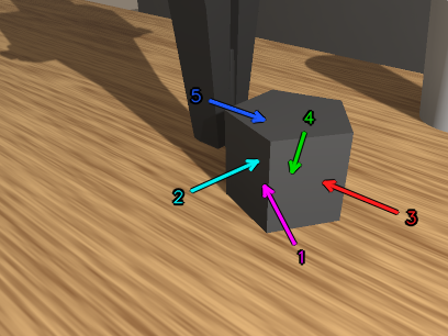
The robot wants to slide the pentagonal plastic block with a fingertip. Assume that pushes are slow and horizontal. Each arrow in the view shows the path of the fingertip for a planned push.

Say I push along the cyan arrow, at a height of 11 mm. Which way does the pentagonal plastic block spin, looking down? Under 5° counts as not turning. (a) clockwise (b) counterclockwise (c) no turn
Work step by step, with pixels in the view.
The push goes from (192, 190) to (257, 161).
In the view, it goes mostly right.
The center of mass is at (289, 157). Projected to the push's height, it's at (287, 176).
The push's line passes above the center of mass.
Pushing right, above the center of mass, turns it clockwise.
Answer: a
